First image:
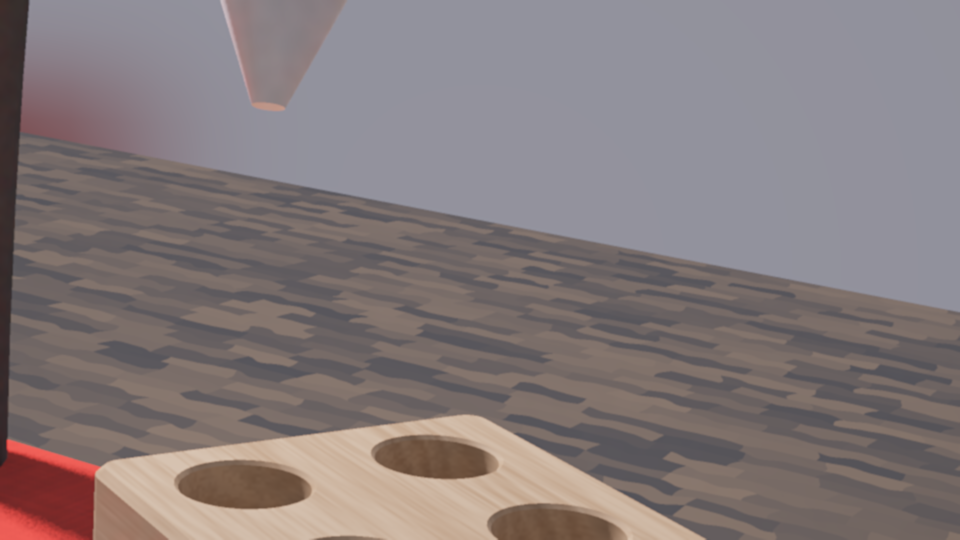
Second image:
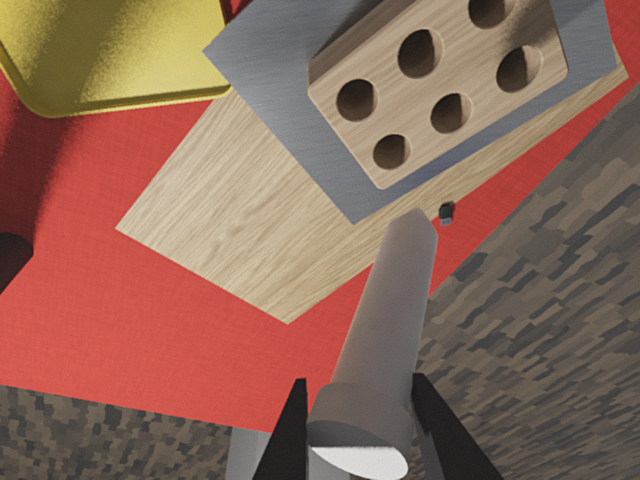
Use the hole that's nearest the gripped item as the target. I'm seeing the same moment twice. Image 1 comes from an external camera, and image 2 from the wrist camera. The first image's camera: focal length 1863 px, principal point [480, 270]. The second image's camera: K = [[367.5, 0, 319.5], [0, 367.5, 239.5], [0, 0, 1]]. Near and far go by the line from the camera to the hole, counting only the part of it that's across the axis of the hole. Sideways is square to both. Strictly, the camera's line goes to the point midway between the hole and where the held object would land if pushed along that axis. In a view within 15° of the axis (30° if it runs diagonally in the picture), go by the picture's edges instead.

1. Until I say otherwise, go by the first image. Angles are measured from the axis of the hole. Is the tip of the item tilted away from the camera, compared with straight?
No

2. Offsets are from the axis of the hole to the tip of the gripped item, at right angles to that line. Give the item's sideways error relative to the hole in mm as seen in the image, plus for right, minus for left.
+0.8 mm

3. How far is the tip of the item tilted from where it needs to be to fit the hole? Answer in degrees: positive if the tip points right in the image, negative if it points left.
-4°

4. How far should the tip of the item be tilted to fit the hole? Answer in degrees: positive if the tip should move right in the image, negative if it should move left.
+4°

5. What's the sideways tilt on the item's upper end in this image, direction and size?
Right, 4°
